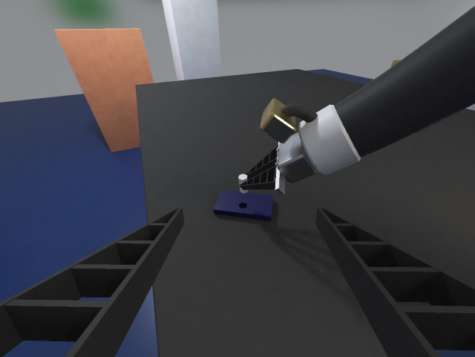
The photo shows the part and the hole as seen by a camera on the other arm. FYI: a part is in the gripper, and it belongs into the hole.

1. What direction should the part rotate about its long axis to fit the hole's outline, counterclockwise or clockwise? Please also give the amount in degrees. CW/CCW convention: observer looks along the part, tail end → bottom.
Can't tell exactly from this view: somewhere between 29.0 degrees clockwise and 9.0 degrees counterclockwise. A closer look or another angle would help.
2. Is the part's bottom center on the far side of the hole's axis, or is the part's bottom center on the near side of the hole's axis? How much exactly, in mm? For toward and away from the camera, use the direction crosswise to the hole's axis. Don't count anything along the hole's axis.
Can't tell exactly from this view: somewhere between 2.0 mm to the far side and 12.0 mm to the far side. A closer look or another angle would help.
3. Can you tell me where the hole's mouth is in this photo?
(243,205)
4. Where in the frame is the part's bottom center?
(244,190)
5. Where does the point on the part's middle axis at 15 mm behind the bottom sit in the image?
(243,183)
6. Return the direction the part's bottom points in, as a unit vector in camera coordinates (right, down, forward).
[0.09, 0.76, 0.65]
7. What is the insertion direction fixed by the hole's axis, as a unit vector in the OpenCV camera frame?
[0.01, 0.80, 0.60]
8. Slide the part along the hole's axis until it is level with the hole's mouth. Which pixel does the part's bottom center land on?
(244,203)
